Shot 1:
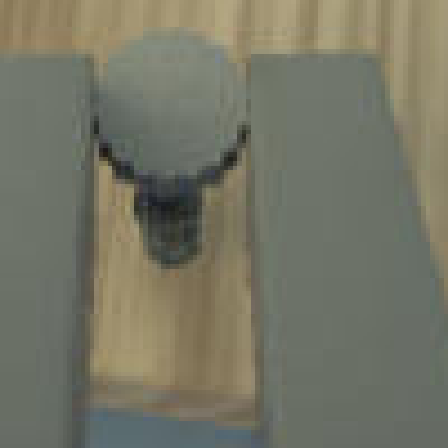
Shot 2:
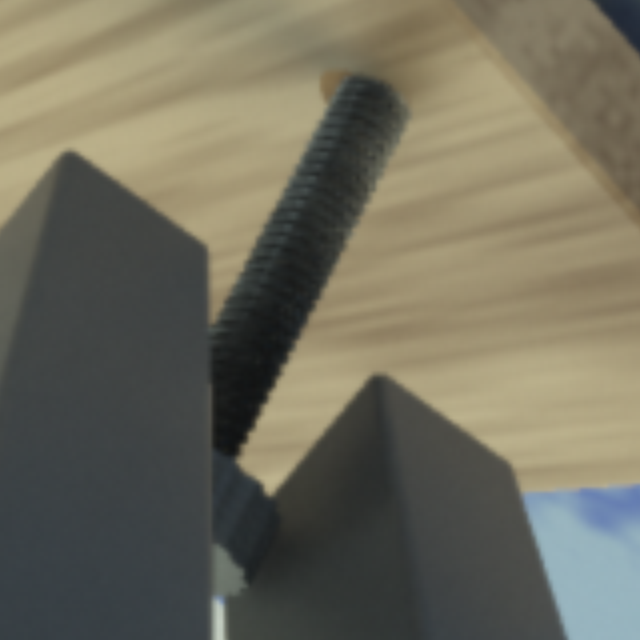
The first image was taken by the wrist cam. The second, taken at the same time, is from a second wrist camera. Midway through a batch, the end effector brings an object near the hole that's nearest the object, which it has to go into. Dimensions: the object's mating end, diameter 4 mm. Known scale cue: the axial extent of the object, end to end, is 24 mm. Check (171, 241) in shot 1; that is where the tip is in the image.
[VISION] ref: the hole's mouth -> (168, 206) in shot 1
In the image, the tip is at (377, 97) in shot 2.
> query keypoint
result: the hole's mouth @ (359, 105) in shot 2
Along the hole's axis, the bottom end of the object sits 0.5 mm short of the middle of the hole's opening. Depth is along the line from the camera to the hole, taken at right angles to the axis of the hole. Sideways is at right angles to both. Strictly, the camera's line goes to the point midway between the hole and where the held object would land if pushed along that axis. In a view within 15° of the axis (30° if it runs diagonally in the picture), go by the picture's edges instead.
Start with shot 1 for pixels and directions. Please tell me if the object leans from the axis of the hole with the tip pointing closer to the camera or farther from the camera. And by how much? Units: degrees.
4 deg farther
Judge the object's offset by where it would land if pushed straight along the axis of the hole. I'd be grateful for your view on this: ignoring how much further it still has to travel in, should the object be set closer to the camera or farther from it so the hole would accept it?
farther
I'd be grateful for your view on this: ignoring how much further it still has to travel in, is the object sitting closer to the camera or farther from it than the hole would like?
closer
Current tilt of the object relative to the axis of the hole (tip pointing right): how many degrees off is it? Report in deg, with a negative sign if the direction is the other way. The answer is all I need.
9
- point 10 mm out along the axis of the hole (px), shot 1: (194, 152)
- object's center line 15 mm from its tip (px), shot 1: (170, 159)
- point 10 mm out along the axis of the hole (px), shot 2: (246, 248)
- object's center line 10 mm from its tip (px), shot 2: (290, 266)
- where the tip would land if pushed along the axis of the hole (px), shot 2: (382, 91)
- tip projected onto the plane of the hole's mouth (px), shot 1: (170, 243)
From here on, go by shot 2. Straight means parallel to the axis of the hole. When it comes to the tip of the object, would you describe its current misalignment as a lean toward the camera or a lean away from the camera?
Toward
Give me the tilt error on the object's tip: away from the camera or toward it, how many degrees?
Toward the camera, 2°
